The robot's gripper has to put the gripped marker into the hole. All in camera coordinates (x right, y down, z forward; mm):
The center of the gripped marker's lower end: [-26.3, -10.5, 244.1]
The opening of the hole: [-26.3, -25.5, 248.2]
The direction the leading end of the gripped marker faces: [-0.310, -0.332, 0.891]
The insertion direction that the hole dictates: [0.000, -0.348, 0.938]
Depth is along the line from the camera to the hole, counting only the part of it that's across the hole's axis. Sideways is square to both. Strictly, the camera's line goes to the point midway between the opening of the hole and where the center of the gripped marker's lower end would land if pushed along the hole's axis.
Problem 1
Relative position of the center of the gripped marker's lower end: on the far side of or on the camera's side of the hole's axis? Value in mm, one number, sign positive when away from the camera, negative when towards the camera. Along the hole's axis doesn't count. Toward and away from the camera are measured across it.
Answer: 11.8
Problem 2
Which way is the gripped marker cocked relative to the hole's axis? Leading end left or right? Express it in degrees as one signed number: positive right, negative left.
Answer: -17
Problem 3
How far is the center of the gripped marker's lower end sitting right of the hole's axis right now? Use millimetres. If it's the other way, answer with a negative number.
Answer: 4.5
